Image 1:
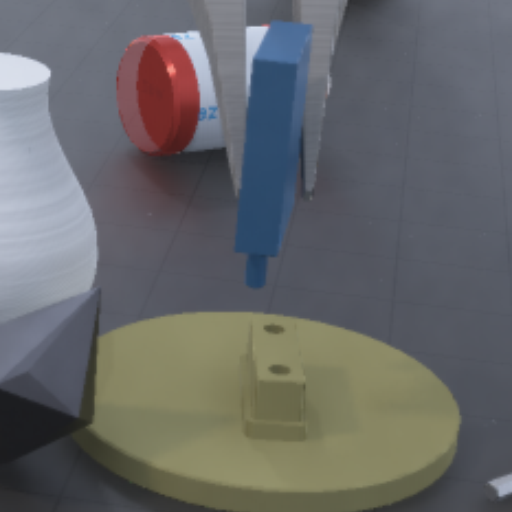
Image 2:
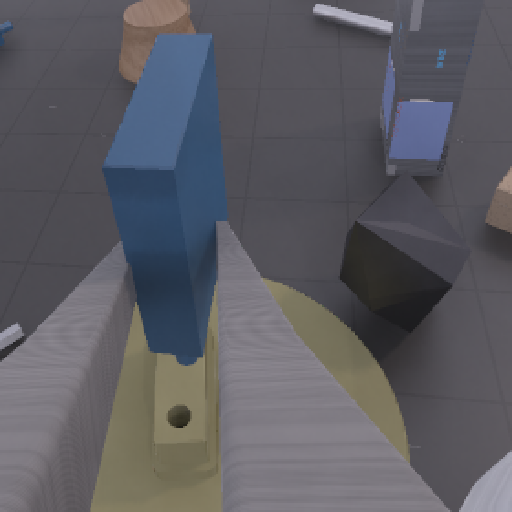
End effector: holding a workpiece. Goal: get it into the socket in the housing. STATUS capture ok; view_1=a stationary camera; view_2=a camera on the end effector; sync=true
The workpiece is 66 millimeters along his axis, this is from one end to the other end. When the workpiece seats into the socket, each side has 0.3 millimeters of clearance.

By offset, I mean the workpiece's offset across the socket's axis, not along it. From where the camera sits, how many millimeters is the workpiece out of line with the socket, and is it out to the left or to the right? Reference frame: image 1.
7 mm, to the left

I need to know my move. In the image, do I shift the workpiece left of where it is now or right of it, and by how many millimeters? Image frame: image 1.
Right of it, 7 mm

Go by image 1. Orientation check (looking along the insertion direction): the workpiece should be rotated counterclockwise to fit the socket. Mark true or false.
True

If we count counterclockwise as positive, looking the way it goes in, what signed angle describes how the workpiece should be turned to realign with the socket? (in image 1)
10°

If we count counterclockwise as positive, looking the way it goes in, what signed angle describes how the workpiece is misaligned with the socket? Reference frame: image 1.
-10°

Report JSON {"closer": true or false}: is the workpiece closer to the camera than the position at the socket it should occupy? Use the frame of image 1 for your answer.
{"closer": true}

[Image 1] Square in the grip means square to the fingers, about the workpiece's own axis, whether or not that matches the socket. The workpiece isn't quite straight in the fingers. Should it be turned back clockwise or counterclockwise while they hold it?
It should be turned back counterclockwise, 10 degrees.

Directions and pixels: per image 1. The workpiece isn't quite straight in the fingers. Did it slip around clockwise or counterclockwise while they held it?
It slipped around clockwise, 10 degrees.

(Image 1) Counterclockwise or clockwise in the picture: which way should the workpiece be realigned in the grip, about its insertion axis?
counterclockwise
